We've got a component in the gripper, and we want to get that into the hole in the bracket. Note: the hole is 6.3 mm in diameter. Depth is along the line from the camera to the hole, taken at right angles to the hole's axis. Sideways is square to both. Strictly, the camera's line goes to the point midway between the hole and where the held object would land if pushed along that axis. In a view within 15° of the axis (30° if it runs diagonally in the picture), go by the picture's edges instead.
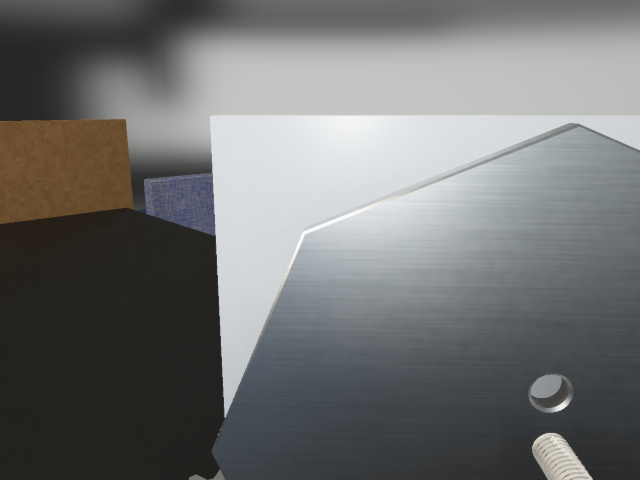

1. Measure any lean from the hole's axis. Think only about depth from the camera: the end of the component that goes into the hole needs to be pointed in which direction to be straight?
Away from the camera

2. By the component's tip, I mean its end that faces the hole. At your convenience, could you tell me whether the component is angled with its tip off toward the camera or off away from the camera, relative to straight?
Toward

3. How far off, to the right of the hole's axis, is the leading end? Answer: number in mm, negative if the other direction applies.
-4.6

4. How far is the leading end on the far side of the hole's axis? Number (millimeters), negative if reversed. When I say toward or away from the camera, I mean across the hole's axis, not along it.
-3.2

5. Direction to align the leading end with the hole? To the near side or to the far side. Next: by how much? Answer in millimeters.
far side, 3.2 mm
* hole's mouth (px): [550, 393]
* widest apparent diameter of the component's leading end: 34 px
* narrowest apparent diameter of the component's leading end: 28 px
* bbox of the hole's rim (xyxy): [531, 376, 569, 409]
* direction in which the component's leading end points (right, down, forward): [0.00, -0.27, 0.96]
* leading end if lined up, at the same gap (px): [589, 448]
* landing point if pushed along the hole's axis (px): [516, 391]
